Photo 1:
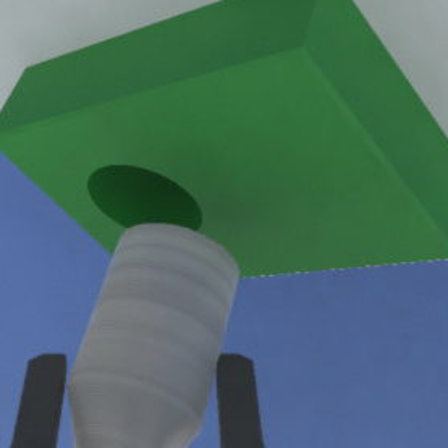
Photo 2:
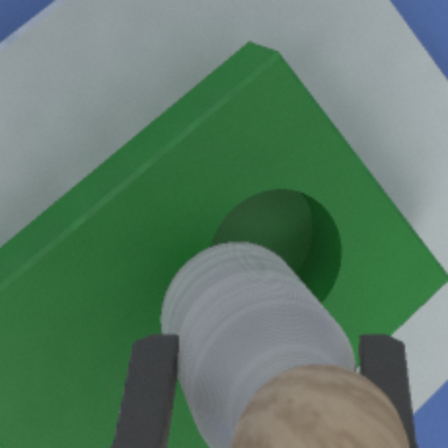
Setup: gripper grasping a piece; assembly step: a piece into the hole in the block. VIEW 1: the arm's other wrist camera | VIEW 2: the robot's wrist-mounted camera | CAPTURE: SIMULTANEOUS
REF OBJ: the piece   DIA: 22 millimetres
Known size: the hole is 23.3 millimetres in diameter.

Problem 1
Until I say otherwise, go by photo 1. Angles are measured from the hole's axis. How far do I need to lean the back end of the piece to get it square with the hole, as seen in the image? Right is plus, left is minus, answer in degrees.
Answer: -2.4°
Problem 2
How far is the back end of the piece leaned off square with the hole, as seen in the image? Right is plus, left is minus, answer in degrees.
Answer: 2.4°
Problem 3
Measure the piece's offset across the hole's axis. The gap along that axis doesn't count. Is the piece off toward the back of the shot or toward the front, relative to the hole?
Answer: Toward the front
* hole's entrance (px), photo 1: [144, 203]
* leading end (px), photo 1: [178, 257]
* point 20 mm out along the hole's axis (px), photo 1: [106, 295]
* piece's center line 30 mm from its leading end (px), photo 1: [127, 425]
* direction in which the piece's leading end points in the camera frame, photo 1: [0.27, -0.71, 0.66]
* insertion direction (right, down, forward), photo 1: [0.31, -0.70, 0.65]
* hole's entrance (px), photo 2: [276, 258]
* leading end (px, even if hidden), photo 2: [231, 312]
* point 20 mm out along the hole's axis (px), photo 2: [314, 297]
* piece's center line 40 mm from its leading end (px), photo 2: [302, 429]
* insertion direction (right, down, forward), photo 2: [-0.31, -0.02, 0.95]
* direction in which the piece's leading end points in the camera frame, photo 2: [-0.27, -0.02, 0.96]
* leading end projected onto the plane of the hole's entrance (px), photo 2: [215, 289]
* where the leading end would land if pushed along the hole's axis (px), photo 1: [197, 206]
